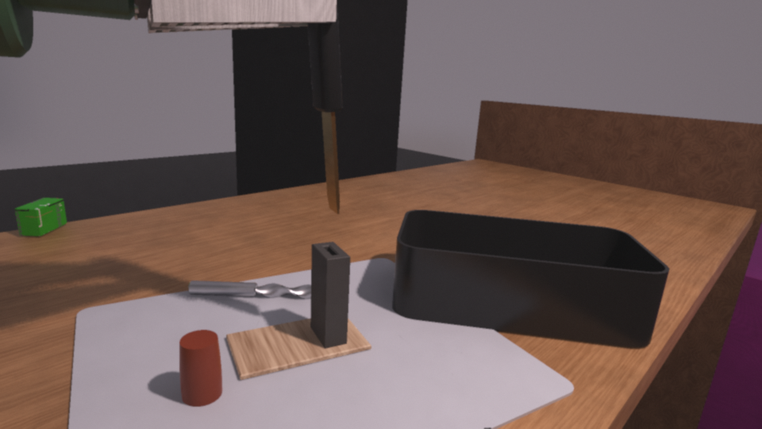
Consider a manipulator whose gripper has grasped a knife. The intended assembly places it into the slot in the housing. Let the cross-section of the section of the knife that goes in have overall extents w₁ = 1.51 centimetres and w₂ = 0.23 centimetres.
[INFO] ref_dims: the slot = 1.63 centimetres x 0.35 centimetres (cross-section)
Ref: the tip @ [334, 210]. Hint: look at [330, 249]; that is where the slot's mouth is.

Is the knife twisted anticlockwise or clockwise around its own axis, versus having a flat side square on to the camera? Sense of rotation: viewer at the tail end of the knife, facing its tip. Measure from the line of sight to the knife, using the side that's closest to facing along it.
Anticlockwise
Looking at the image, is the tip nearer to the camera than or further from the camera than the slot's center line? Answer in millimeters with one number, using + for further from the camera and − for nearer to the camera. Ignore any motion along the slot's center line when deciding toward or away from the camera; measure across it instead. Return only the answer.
0.5
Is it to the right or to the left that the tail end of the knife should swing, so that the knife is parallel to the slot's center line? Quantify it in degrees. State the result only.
Right, 5 deg
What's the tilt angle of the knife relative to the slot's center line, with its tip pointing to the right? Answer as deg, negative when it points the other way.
5
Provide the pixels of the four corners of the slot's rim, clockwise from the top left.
[323, 245], [328, 245], [338, 254], [332, 254]
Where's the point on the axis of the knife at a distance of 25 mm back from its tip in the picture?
[331, 171]
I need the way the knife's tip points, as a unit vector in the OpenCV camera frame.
[0.03, 0.94, 0.33]
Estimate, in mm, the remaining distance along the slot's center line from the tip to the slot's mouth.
25.5 mm
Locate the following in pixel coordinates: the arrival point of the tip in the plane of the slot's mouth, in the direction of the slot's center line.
[333, 249]
